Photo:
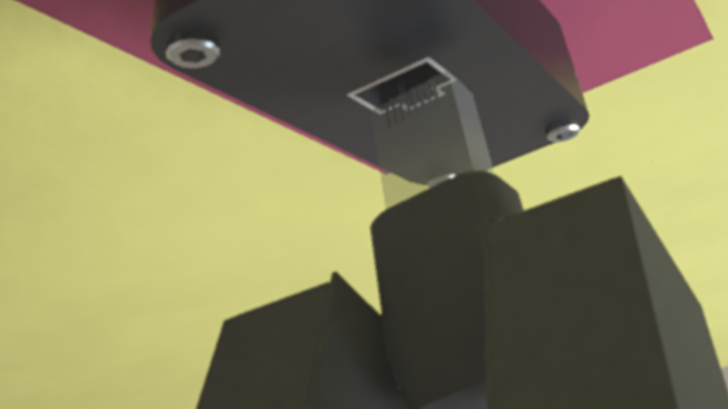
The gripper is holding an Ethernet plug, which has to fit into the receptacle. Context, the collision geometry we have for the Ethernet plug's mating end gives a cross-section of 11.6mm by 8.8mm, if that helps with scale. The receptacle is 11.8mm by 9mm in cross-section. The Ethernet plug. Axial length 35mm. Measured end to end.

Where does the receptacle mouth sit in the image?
[403, 86]

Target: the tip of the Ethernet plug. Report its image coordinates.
[421, 100]

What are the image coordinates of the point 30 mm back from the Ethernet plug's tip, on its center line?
[474, 346]

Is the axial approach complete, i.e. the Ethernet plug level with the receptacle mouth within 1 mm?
no

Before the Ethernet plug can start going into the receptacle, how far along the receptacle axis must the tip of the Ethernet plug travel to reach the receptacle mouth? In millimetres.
4.6 mm

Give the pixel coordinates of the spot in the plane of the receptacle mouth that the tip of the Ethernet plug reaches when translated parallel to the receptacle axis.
[416, 69]

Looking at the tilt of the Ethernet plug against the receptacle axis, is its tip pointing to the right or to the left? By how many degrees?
left, 2 deg

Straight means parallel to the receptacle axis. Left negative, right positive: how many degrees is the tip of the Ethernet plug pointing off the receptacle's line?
-2°

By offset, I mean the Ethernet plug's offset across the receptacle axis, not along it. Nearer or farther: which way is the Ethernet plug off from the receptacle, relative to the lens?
Nearer

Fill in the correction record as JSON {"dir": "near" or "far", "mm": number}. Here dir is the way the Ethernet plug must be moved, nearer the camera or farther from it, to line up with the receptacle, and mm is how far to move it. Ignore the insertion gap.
{"dir": "far", "mm": 4.0}

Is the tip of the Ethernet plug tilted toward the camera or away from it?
away

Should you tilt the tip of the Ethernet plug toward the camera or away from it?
toward
